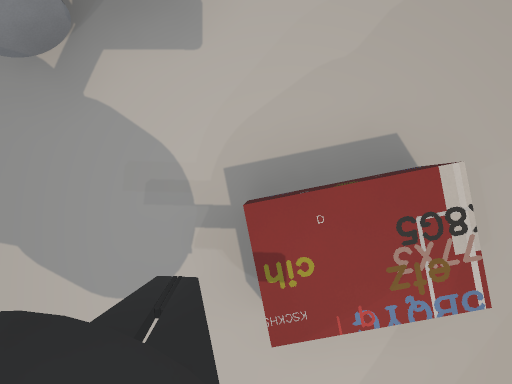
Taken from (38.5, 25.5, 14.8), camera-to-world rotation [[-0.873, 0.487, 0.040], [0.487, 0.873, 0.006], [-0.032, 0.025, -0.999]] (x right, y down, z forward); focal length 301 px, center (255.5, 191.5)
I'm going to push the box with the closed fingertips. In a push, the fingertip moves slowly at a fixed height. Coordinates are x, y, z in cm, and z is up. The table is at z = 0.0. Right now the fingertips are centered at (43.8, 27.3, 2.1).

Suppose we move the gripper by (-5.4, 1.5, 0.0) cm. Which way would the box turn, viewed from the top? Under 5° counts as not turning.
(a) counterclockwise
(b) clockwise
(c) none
c

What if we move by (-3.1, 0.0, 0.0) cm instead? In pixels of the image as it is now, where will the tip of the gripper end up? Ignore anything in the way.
(242, 244)
